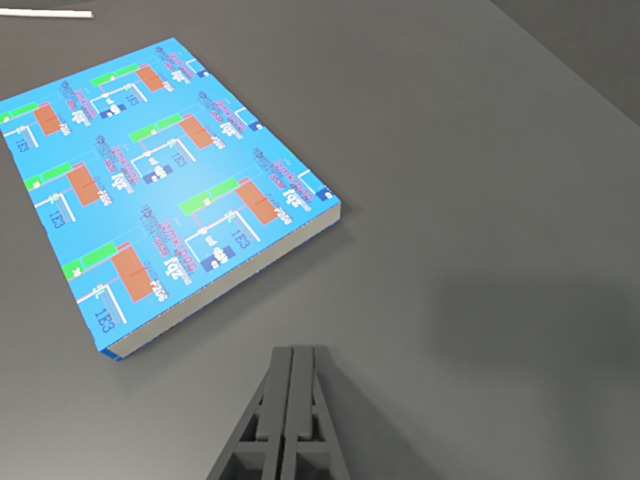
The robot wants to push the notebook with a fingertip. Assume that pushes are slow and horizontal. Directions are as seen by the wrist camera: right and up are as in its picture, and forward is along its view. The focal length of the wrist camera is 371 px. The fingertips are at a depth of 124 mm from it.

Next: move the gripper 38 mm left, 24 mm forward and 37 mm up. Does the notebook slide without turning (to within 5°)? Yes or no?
Yes
